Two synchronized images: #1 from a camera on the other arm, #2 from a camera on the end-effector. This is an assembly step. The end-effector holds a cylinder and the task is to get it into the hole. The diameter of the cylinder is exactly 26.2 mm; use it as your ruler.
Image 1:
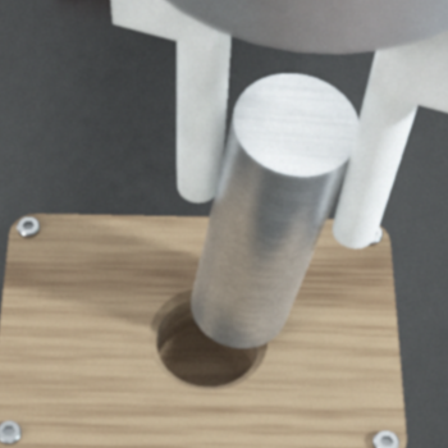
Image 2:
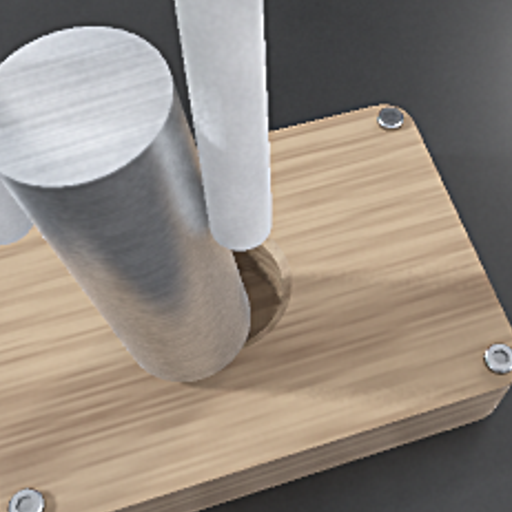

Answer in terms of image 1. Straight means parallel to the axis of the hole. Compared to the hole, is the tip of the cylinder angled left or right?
Left.
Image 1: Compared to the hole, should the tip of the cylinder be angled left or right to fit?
Right.
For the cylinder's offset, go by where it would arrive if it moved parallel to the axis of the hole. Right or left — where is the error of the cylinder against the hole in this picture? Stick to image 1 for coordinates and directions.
Right
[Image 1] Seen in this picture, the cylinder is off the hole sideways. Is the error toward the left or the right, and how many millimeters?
Toward the right, 7.3 mm
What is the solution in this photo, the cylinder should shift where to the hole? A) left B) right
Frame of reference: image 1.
A
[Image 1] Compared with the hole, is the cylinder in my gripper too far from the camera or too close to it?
It's too far from the camera.
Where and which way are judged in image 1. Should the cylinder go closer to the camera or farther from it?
Closer
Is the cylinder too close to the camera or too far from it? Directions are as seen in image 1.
Too far
